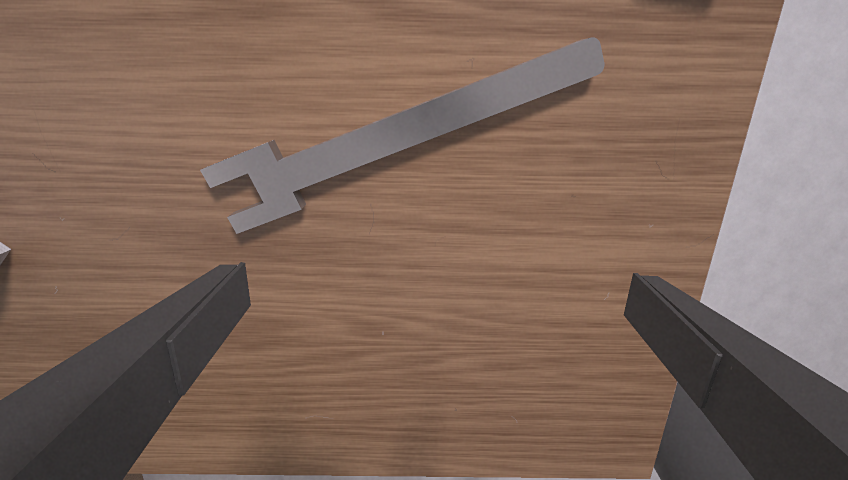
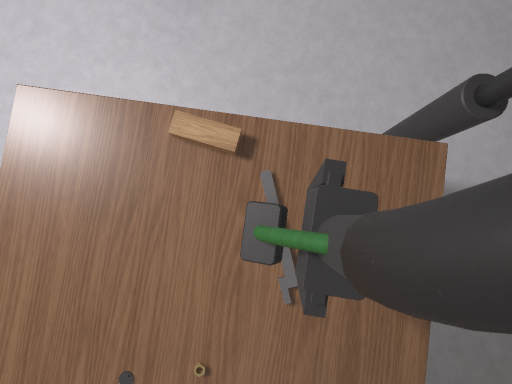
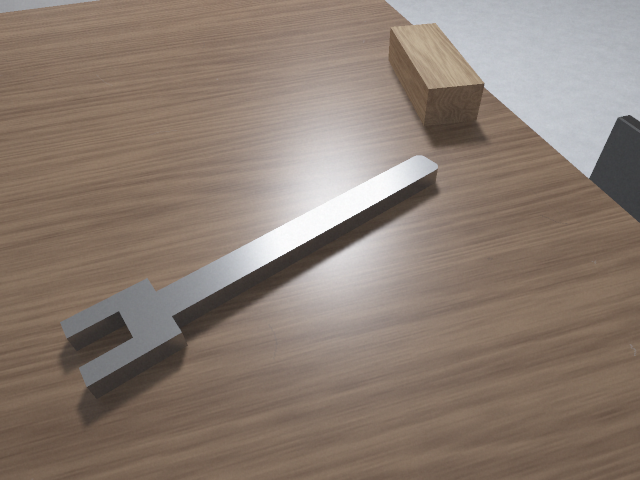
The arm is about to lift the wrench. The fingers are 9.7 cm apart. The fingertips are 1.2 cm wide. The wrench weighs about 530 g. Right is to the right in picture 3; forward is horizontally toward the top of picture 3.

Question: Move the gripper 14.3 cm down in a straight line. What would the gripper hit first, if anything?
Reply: Nothing
